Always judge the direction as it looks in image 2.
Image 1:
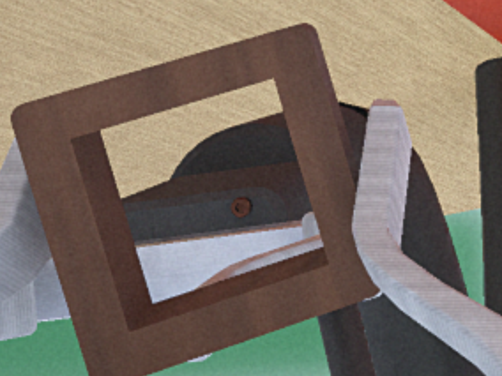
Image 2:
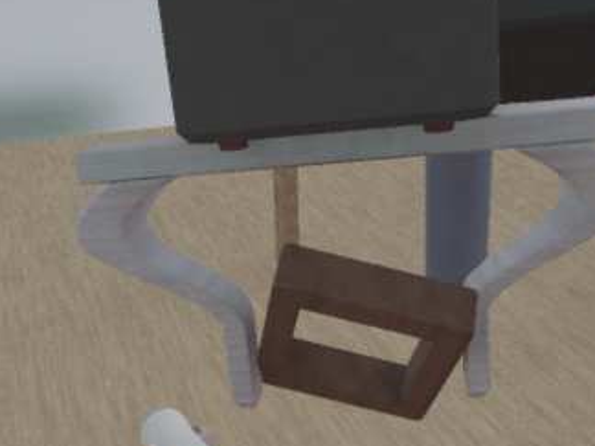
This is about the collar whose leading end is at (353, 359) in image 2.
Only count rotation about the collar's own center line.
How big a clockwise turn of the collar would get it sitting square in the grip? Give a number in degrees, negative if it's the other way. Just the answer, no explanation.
-17

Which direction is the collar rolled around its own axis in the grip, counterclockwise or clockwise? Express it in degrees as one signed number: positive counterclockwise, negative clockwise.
-17
